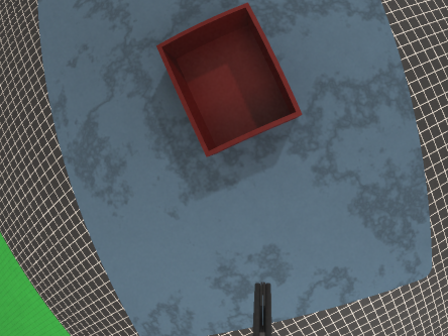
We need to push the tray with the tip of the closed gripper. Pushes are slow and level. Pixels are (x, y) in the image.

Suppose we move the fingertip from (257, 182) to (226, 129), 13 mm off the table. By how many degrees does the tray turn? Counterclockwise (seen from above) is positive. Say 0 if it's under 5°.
-9
